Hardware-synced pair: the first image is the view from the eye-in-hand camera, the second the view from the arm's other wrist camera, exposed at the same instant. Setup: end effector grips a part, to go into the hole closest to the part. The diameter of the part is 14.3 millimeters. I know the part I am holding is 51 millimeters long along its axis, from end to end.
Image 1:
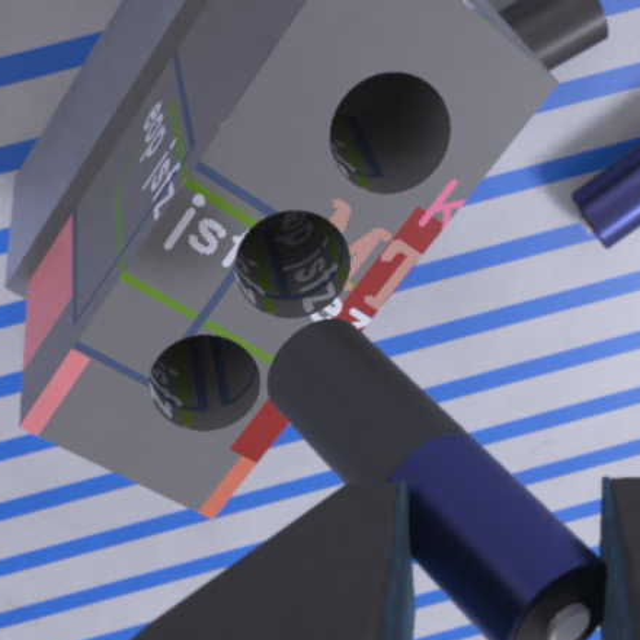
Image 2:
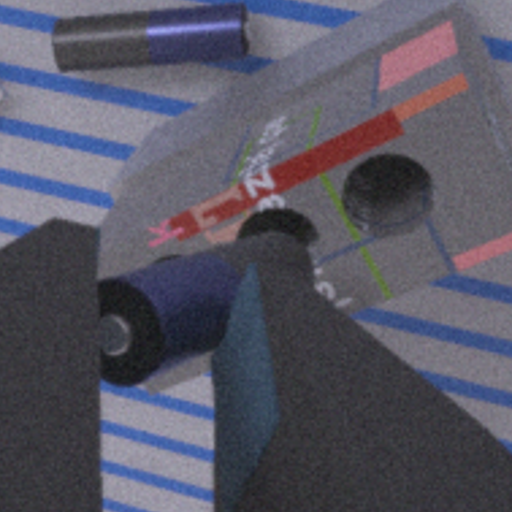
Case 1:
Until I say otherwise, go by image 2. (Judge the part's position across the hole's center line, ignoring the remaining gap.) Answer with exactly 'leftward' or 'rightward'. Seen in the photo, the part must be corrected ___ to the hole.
leftward
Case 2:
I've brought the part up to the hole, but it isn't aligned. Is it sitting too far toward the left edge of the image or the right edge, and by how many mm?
The right edge, 1 mm
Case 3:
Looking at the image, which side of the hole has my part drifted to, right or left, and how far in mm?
Right, 1 mm
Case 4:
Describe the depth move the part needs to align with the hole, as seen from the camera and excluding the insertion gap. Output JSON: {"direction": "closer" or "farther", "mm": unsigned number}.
{"direction": "farther", "mm": 4}
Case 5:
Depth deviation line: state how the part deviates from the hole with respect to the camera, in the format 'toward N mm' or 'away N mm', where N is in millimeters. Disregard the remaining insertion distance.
toward 4 mm
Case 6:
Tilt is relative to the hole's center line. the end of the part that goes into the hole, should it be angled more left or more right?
left
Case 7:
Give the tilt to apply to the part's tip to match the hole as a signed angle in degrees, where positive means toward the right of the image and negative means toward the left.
-20.3°
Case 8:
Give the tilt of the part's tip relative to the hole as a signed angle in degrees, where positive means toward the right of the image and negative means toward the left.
+20.3°
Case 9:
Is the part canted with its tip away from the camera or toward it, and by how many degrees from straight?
Tip away from the camera, 10.0°
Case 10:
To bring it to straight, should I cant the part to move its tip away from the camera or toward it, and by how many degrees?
Tip toward the camera, 10.0°
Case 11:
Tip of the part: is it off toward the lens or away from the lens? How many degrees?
Away from the lens, 10.0°
